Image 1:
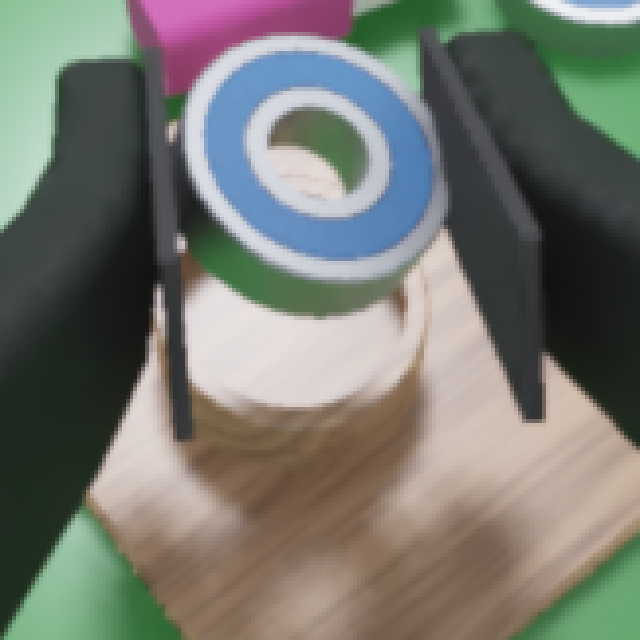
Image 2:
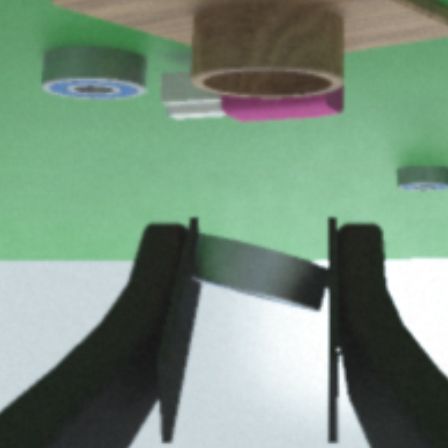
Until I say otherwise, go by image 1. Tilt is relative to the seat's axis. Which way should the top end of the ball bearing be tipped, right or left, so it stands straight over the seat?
It should be tipped left.

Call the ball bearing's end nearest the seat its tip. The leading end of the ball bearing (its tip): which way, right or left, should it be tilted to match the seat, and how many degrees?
Right, 15°

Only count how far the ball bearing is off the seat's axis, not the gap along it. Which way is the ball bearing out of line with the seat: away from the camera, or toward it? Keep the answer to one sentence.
It is out of line toward the camera.

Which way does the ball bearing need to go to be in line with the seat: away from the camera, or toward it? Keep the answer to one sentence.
It needs to go away from the camera.

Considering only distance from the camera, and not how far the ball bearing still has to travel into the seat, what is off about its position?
It is too close to the camera
